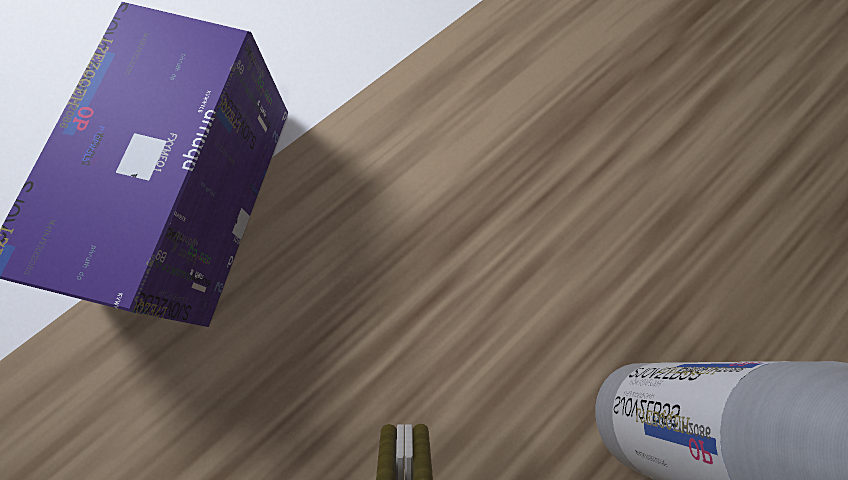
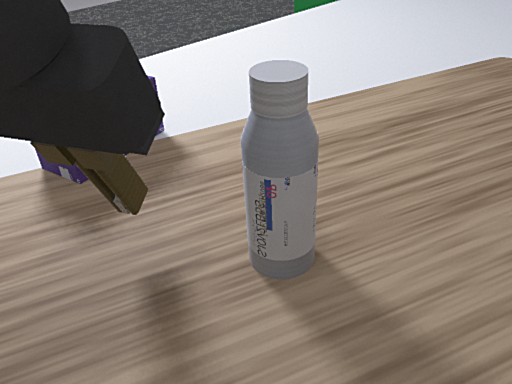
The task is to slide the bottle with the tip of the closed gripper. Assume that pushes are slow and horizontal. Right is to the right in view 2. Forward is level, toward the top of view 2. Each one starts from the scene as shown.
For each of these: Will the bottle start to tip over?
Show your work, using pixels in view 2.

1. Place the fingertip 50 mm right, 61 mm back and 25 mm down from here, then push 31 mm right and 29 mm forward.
Center of mass: (280, 184)
Path: (210, 299) to (266, 260)
The push is 5 mm up, and the edge of the base is 20 mm past the center of mass.
Tipping takes table friction over about 4.0, and most tables have less.
Answer: No

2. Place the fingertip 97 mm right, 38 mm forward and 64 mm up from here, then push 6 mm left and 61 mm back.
Center of mass: (280, 184)
Path: (285, 70) to (279, 116)
The push is 94 mm up, and the edge of the base is 20 mm past the center of mass.
Tipping takes table friction over about 0.2, and most tables have more.
Answer: Yes

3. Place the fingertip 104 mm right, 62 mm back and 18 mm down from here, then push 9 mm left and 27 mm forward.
Center of mass: (280, 184)
Path: (310, 289) to (289, 254)
The push is 12 mm up, and the edge of the base is 20 mm past the center of mass.
Tipping takes table friction over about 1.7, and most tables have less.
Answer: No
